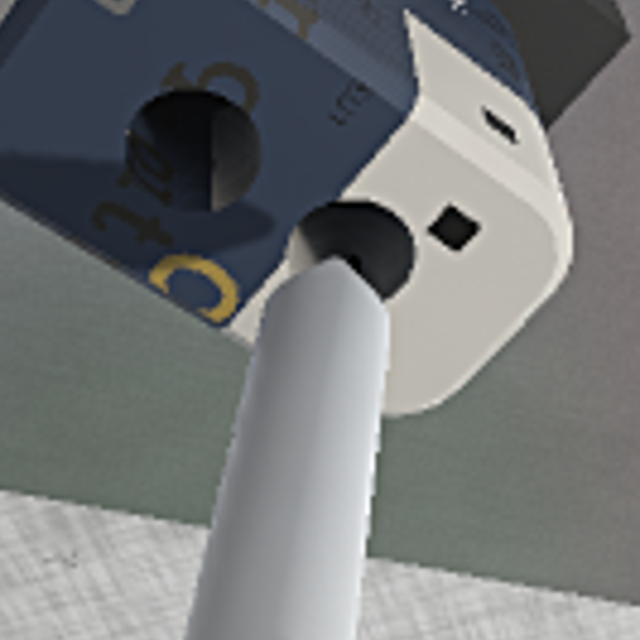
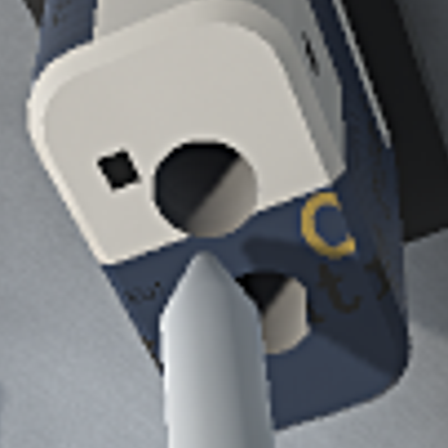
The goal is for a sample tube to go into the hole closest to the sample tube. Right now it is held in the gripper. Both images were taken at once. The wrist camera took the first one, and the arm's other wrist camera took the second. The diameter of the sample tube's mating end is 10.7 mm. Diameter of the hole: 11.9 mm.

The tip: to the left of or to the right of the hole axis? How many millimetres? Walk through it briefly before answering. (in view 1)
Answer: Tip at (335, 271), hole at (351, 255)
Gap along the axis ≈ 7.9 mm
Pushed straight in, it lands at (331, 225)
Its miss has a component of 16.9 px to the left
Scale that way ≈ 10.99 px/mm
Offset = 16.9 / 10.99 = 1.5 mm
Final answer: left, 1.5 mm

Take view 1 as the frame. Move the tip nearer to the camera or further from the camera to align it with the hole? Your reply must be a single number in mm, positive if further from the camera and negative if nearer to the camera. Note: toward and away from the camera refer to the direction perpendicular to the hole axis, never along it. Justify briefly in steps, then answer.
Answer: View 1: tip at (335, 271), hole at (351, 255)
View 2: tip at (204, 261), hole at (205, 190)
Let g be the gap along the axis, d the offset away from view 1's camera, and s the offset to the right in view 1
s ≈ -1.5 mm
In view 1 it looks 1.2 mm out along the axis: 0.52 g + 0.85 d + 0.01 s = 1.2
In view 2 it looks 7.3 mm out along the axis: 0.53 g - 0.79 d - 0.31 s = 7.3
Solving: g = 7.9 mm, d = -3.4 mm
Final answer: 3.4

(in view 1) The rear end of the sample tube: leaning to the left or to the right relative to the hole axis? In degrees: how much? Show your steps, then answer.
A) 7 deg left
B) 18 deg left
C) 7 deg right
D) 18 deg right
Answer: Tip at (335, 271)
30 mm back along its center line: (300, 469)
If it were straight, that would be at (355, 488)
The difference has a component of 52.8 px to the left
At about 13.74 px/mm, that's 52.8 / 13.74 = 3.8 mm
Its rear end leans asin(3.8 / 30) = 7° that way, so its tip points to the right
Final answer: A

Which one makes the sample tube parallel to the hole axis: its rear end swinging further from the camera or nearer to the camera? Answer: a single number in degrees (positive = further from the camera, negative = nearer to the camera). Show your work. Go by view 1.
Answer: If it were straight, the sample tube would be seen about 32° from end-on
It's seen about 29° from end-on
Its rear end leans 32 - 29 = 3° nearer to the camera, so its tip points further from the camera
Final answer: 3

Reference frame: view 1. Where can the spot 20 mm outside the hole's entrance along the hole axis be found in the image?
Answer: (365, 382)

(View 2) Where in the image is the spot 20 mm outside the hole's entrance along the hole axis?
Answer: (200, 301)

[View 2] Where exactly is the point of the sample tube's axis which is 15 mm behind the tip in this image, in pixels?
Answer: (213, 361)

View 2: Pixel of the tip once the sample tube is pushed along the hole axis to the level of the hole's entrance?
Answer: (206, 220)

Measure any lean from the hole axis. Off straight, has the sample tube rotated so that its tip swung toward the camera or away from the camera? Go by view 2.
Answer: Toward the camera

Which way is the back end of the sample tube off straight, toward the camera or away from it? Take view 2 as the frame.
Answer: Away from the camera, by 6°.
